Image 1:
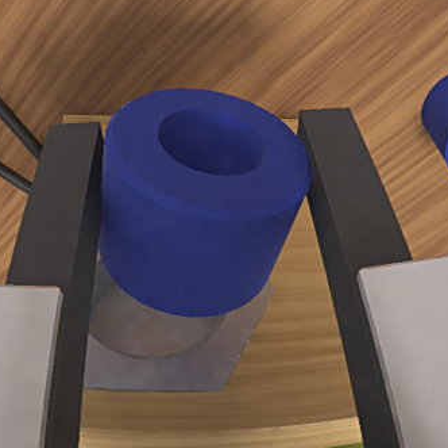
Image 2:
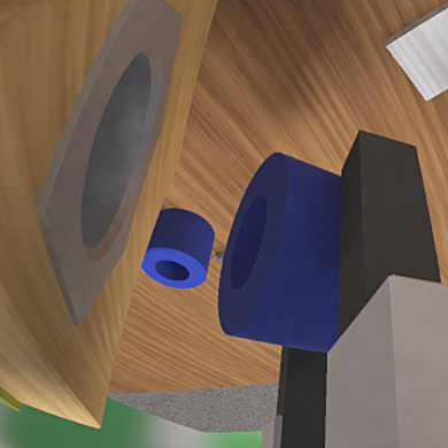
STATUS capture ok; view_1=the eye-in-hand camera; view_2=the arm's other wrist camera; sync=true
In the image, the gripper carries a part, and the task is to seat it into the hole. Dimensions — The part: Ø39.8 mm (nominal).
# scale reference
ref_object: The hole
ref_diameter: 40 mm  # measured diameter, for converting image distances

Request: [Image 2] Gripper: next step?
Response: Tilt the part's tail end 3° up in the image and 8° toward the camera, pivoting on its leading end. Move the part 10.5 mm up in the image and 2.8 mm toward the camera. Then slide it straight in.

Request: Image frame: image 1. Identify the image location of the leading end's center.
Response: [186, 243]

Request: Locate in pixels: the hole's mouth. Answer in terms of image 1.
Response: [151, 289]

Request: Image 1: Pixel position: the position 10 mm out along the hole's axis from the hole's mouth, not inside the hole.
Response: [150, 269]

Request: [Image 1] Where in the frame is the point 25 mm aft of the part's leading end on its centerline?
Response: [208, 156]

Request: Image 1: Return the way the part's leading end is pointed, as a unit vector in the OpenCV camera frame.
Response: [-0.19, 0.82, 0.53]

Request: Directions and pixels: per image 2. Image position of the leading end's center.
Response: [247, 241]

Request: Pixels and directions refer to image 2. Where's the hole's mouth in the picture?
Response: [125, 153]

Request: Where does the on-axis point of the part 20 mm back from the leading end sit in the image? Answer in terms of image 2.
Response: [329, 265]

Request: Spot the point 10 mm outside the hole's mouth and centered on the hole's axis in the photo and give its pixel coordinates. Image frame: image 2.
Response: [171, 166]

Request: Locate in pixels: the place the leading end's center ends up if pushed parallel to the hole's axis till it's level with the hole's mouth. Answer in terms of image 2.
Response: [114, 204]

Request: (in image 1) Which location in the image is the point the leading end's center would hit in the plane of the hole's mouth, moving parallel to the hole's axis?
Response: [184, 308]

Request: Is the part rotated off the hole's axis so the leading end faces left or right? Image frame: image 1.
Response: Left
